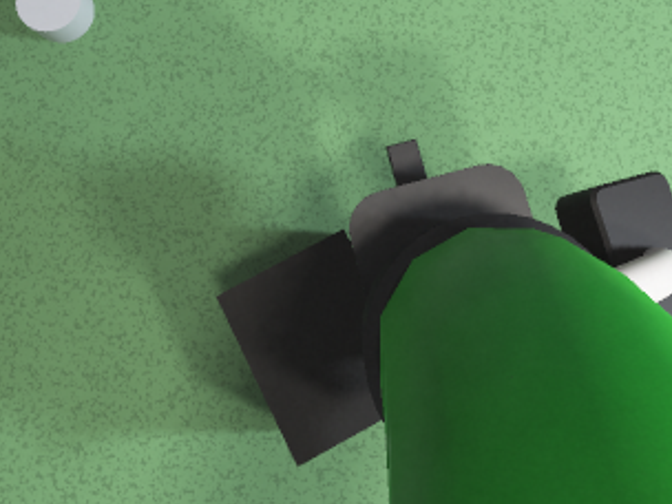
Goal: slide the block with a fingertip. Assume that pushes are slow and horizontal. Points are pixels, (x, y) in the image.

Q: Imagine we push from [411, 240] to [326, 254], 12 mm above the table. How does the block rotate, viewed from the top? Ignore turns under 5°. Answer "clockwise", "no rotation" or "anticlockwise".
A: anticlockwise
